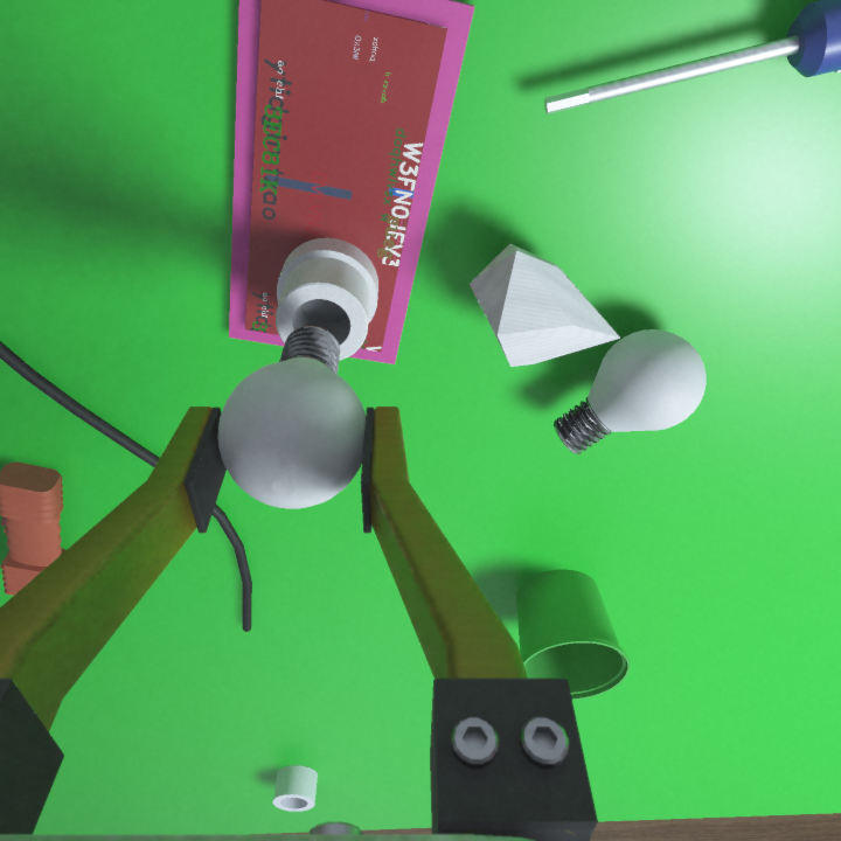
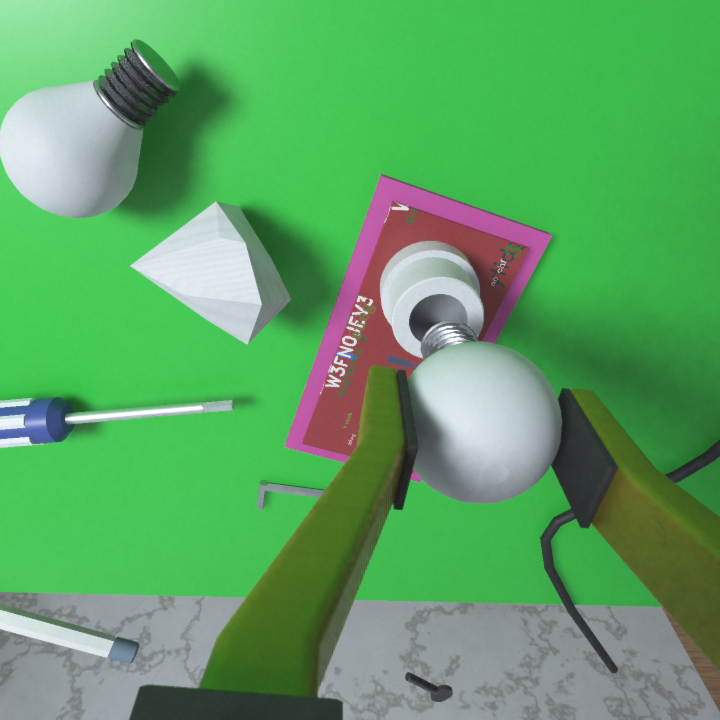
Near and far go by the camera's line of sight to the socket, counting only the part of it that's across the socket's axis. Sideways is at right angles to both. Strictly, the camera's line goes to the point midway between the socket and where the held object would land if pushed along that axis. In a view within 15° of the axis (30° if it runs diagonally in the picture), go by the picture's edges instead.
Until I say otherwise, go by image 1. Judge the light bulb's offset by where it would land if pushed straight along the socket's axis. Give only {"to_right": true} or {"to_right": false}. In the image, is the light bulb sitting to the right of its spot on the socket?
{"to_right": false}
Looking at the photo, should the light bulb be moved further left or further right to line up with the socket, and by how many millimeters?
Further right, 1.0 mm
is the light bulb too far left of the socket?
yes
